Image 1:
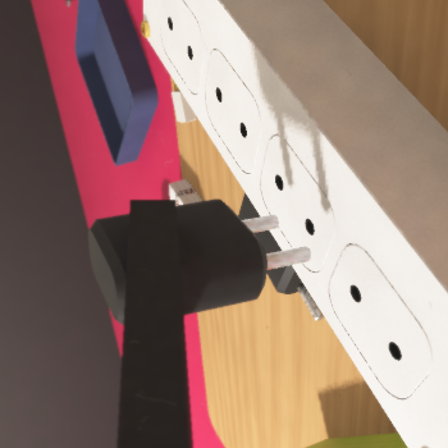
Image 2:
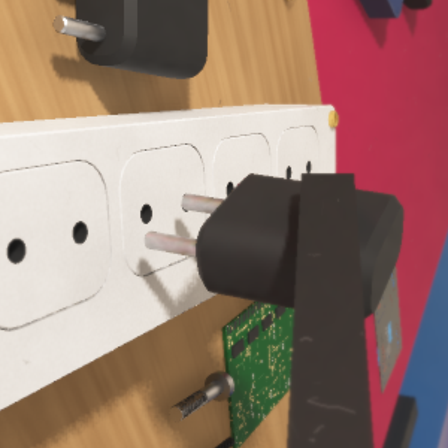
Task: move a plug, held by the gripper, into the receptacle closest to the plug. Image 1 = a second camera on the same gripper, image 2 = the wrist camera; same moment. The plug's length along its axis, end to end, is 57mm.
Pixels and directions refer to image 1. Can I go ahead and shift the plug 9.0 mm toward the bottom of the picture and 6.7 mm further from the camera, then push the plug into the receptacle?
No. That move goes the wrong way. Swing the plug's tail end 7 degrees toward the bottom of the picture and 2 degrees further from the camera, pivoting on its tip. Turn it 20 degrees clockwise, as seen from its tail end. Move the plug 9.0 mm toward the top of the picture and 6.7 mm further from the camera. Then push it straight in.
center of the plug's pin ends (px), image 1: (291, 236)
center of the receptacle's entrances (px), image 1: (294, 204)
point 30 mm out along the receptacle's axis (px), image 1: (203, 232)
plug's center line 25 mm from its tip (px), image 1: (212, 252)
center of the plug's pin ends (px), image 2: (166, 219)
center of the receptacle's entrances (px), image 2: (167, 207)
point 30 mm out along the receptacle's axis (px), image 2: (269, 215)
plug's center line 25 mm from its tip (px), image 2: (259, 235)
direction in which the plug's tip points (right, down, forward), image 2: [-0.95, -0.17, 0.26]
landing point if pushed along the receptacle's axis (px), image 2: (142, 217)
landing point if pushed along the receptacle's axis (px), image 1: (313, 229)
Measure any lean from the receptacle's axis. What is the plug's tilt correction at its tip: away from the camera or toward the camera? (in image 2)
The tip needs 5° away from the camera.
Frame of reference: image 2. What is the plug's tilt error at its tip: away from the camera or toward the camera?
The tip is off by 5° toward the camera.
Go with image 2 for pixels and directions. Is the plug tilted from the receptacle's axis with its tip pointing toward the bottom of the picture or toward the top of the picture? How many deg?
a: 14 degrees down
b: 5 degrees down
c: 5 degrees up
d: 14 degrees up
c
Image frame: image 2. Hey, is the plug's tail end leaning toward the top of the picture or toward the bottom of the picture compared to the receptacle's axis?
down
